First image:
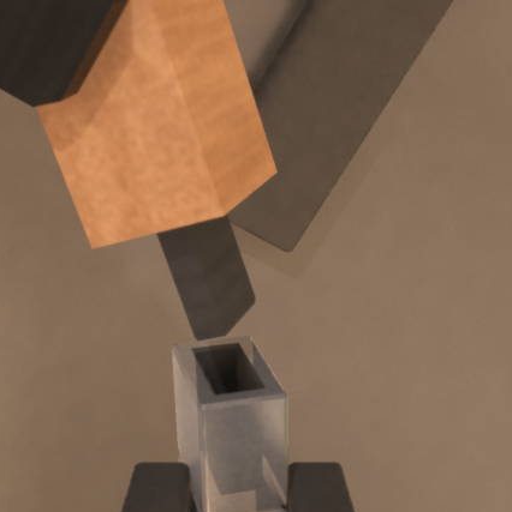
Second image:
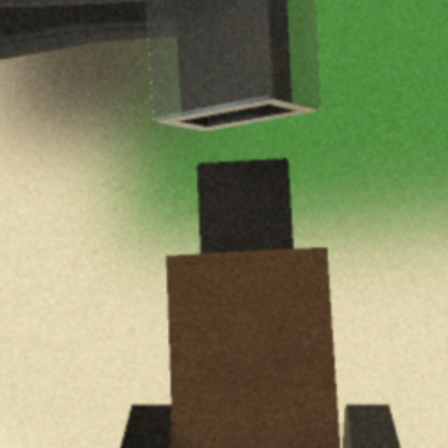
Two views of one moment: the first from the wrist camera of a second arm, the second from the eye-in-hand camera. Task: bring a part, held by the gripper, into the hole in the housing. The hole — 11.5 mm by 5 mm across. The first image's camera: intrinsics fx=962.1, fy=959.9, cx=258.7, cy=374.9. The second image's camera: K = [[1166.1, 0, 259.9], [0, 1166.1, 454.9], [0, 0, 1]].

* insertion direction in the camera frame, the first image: [0.01, 0.89, 0.45]
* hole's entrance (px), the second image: [236, 116]

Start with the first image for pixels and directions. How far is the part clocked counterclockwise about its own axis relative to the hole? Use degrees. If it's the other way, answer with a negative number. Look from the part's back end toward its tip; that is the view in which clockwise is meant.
-34

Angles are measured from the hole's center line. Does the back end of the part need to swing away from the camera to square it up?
No

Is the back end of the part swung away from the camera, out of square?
Yes
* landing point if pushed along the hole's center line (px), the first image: [229, 366]
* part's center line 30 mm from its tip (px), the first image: [131, 48]
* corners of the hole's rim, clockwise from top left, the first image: [194, 349], [236, 344], [261, 387], [216, 393]
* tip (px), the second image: [242, 167]
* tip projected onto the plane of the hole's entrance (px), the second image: [240, 116]
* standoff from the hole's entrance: 5.5 mm

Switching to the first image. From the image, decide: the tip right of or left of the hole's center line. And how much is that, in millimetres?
right, 0.3 mm

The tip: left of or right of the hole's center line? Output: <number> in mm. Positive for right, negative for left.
0.3
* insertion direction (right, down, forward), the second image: [-0.05, -0.99, -0.10]
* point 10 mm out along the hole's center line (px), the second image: [241, 208]
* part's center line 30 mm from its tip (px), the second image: [256, 430]
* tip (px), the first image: [227, 321]

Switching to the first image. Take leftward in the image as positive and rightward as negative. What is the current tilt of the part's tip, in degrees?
-17°

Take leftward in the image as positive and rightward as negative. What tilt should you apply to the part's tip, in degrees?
17°
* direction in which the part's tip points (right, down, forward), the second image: [-0.05, -0.98, 0.21]
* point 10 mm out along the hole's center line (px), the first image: [223, 284]
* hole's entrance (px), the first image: [226, 367]

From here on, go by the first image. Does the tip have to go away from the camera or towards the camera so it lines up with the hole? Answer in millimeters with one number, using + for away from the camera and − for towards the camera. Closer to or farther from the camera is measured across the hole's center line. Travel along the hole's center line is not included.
-0.3

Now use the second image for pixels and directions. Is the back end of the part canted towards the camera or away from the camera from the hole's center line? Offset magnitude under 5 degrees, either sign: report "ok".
towards

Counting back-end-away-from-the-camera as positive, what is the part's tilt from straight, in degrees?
-18 degrees
